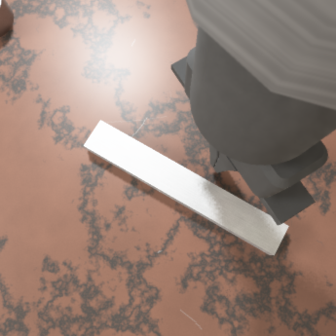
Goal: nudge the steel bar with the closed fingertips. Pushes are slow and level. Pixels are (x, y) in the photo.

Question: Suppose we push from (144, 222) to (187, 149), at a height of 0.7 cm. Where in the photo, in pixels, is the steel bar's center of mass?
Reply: (183, 186)

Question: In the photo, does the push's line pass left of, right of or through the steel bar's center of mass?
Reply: Left of it

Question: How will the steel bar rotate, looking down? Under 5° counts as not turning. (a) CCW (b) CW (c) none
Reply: b
